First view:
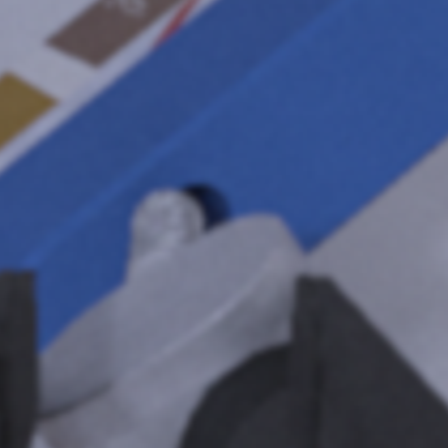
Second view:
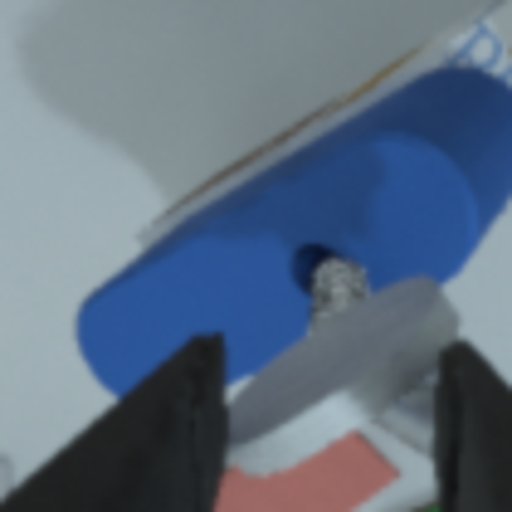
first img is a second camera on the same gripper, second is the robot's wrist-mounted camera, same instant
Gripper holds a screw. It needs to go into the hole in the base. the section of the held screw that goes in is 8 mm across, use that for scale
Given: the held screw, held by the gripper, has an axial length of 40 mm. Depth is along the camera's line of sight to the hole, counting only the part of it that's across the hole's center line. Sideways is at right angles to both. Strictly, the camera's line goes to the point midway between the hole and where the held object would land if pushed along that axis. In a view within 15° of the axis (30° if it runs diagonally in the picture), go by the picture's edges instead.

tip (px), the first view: (168, 221)
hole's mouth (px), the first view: (196, 220)
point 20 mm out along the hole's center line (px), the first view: (263, 265)
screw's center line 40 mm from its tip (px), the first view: (156, 384)
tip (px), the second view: (341, 285)
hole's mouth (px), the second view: (318, 272)
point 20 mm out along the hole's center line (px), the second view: (257, 338)
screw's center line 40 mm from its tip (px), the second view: (334, 417)
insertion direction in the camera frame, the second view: [0.35, -0.50, 0.80]
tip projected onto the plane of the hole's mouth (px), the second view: (345, 280)
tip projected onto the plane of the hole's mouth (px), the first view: (164, 218)

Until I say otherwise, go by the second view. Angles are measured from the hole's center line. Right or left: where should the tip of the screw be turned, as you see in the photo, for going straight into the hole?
right

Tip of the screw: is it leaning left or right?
Left.

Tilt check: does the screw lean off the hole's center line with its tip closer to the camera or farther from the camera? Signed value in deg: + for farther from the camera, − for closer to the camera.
18

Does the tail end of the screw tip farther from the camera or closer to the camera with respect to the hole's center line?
closer
